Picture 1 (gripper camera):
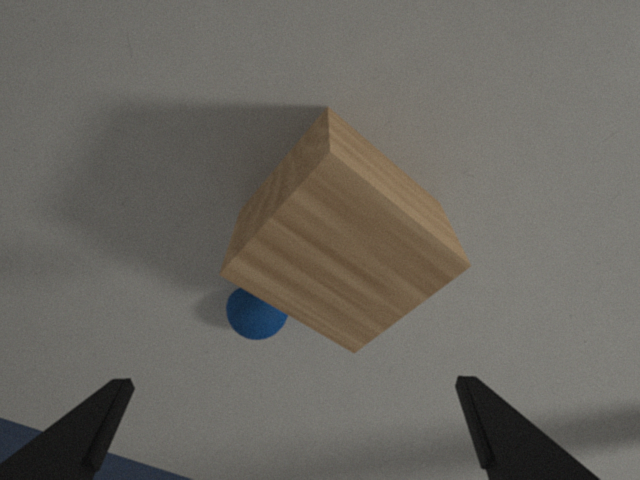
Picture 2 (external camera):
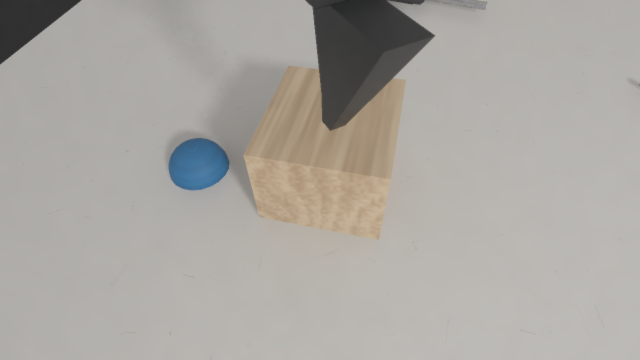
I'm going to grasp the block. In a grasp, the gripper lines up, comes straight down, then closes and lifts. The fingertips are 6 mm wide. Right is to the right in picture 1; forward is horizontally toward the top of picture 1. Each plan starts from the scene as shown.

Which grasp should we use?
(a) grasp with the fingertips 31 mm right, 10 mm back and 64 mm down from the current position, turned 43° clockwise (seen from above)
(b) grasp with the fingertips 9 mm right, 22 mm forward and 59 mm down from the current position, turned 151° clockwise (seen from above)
(b)

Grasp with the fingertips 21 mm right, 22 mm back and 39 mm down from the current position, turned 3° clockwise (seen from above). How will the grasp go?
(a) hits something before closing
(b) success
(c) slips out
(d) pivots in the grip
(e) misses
c

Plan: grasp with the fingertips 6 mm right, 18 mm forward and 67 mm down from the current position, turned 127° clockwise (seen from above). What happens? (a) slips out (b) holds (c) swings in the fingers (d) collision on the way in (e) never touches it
b

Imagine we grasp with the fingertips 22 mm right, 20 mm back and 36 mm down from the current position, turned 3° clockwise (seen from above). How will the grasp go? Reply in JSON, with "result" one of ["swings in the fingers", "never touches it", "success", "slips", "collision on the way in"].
{"result": "slips"}

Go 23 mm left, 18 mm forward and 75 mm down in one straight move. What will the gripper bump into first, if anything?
The block

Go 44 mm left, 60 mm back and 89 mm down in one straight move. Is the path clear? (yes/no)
no

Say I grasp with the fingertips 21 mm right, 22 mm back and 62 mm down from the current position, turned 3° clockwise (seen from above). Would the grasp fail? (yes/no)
yes

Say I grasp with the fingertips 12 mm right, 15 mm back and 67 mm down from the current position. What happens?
It slips out as the fingers close.
